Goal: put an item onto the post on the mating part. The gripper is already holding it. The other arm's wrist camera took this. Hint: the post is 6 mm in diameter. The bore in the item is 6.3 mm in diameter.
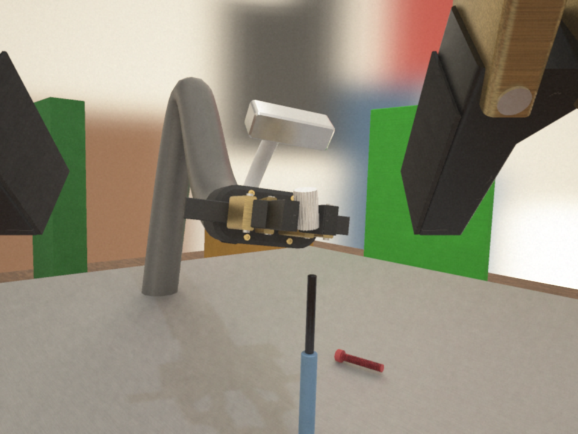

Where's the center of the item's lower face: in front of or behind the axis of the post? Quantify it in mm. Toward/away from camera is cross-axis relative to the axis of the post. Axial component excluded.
Can't tell exactly from this view: probably between 12.0 mm in front and 1.0 mm behind. I'd look again from closer, or from another side.
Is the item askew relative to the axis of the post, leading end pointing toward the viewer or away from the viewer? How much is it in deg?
10° away
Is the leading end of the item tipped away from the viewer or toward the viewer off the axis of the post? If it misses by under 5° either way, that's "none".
away
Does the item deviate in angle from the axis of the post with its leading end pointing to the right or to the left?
right
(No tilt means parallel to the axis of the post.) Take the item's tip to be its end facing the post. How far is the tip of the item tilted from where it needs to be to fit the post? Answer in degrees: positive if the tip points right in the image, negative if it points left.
+4°
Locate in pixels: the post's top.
(312, 275)
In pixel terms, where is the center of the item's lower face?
(307, 227)
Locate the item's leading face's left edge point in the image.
(296, 227)
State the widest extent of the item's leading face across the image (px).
22
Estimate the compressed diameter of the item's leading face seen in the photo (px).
6
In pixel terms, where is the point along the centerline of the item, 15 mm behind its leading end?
(306, 203)
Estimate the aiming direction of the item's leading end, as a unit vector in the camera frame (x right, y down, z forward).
[0.05, 0.96, 0.27]
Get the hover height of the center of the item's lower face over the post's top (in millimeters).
30.9
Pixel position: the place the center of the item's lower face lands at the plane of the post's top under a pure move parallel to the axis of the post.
(305, 275)
